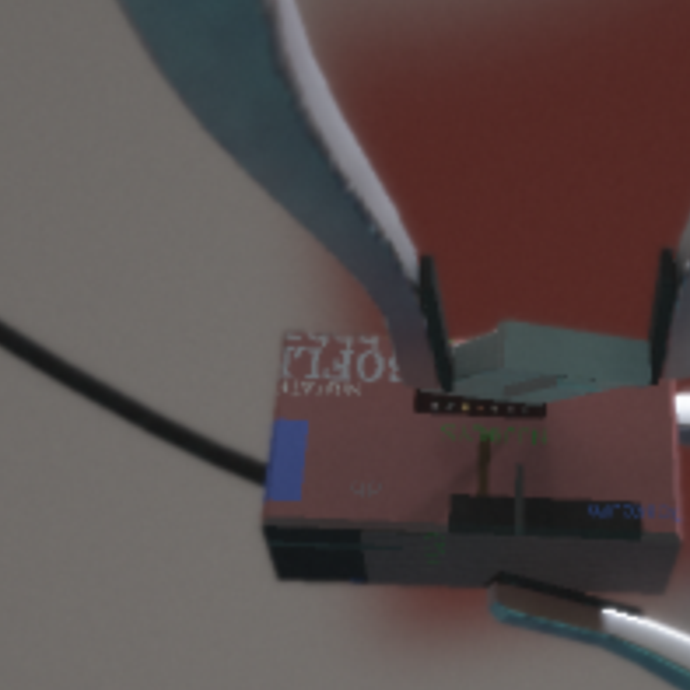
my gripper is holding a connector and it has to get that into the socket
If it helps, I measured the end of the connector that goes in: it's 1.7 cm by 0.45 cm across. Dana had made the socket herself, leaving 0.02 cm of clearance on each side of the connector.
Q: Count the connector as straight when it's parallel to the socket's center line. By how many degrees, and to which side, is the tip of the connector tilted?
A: 25° to the left
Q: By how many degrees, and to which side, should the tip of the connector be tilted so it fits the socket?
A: 25° to the right
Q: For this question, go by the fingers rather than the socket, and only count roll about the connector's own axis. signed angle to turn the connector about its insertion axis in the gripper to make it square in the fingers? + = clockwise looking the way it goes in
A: -5°
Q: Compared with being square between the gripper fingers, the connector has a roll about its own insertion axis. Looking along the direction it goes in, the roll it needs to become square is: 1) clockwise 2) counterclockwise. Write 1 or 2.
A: 2
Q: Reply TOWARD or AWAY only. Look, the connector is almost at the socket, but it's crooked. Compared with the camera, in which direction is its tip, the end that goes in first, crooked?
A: AWAY
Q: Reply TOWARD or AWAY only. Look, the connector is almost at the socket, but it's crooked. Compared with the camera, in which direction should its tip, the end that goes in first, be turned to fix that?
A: TOWARD
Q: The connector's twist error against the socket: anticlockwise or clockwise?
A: The twist error is anticlockwise.
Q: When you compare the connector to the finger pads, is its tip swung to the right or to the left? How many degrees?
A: Left, 28°
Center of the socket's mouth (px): (480, 401)
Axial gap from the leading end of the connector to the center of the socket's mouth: 4 mm
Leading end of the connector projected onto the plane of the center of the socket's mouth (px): (480, 401)
